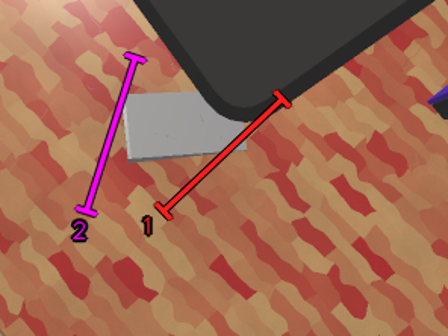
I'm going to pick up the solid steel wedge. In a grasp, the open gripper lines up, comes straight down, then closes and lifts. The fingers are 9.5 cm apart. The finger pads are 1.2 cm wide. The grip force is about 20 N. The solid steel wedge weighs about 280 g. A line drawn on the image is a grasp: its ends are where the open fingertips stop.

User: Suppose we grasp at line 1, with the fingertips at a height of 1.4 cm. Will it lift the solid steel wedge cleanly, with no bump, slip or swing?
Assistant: No
